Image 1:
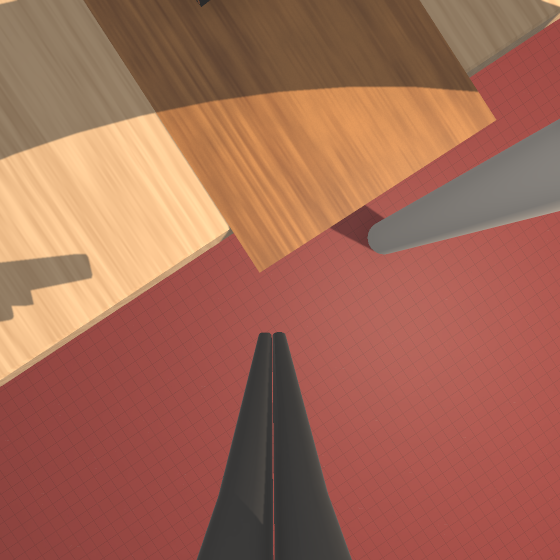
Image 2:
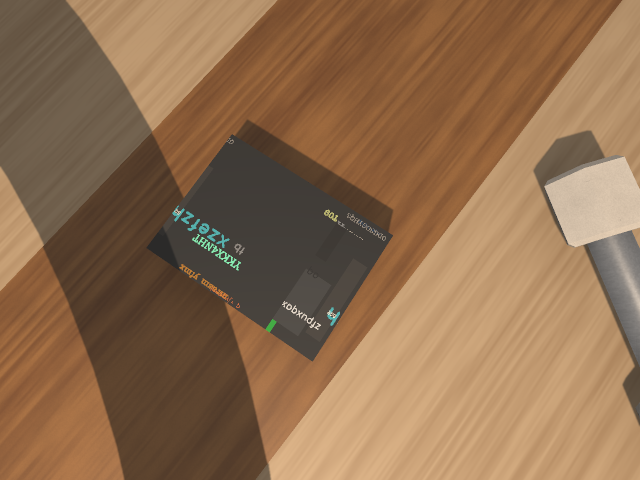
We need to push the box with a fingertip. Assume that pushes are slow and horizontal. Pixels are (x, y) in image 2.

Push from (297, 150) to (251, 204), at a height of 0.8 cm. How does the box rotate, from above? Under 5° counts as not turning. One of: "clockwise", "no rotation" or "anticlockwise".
anticlockwise
